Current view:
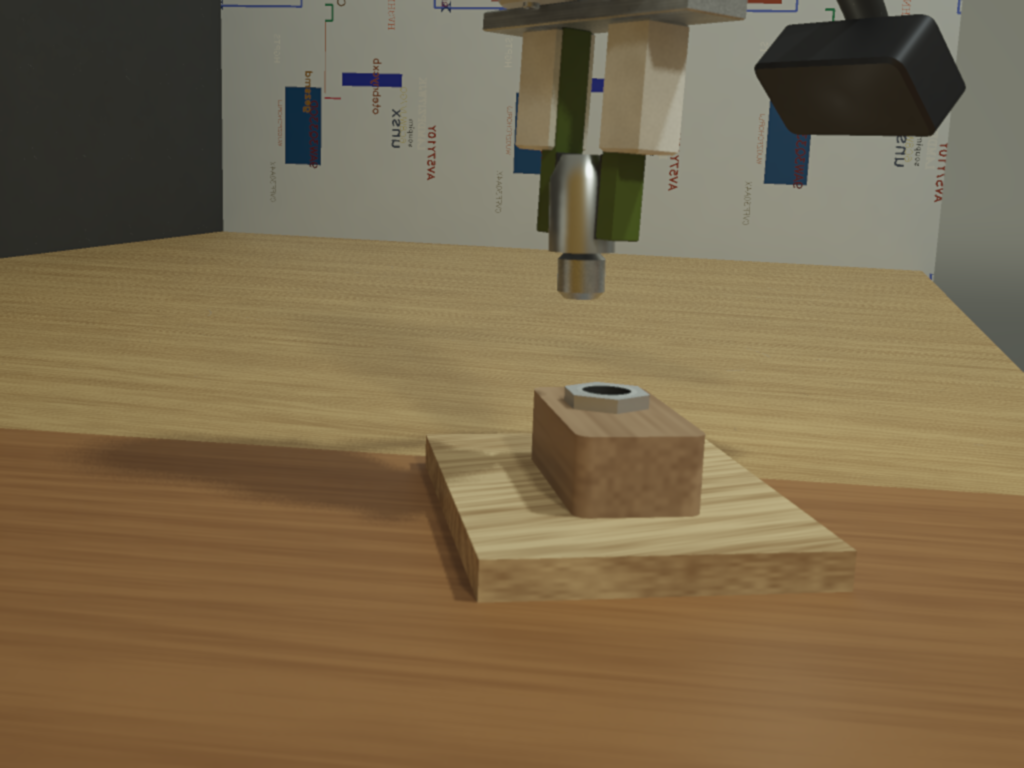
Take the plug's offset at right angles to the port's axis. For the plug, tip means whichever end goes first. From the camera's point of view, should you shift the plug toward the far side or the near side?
The near side

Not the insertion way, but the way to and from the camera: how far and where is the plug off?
8 mm too far from the camera

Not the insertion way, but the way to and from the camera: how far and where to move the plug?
8 mm closer to the camera

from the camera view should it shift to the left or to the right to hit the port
to the right

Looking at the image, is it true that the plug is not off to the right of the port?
Yes
